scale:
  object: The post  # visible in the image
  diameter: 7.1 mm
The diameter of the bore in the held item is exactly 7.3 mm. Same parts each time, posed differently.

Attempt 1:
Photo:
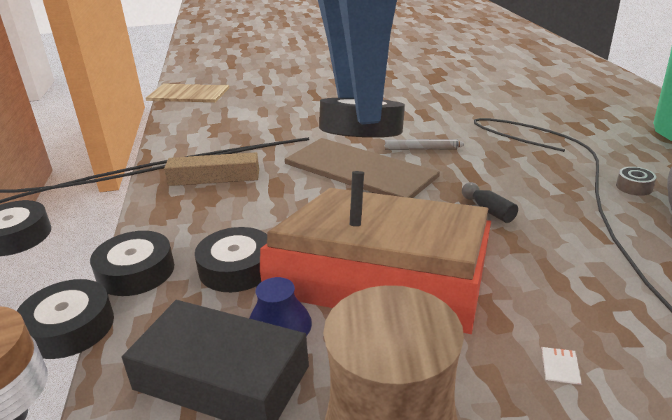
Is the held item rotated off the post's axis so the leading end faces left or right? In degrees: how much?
0 degrees
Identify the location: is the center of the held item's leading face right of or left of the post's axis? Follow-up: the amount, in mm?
0.0 mm
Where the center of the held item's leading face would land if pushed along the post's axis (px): (358, 172)
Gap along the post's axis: 24.3 mm

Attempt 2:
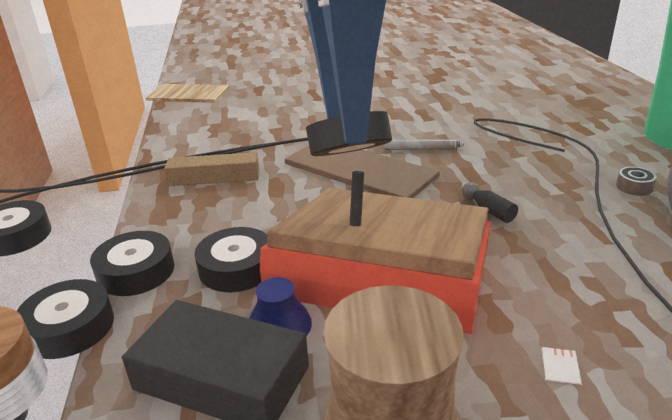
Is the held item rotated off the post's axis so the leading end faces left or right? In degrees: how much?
13 degrees right
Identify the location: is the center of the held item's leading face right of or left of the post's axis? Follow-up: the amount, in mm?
4.6 mm left
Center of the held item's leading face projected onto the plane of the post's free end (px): (350, 172)
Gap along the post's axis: 13.9 mm
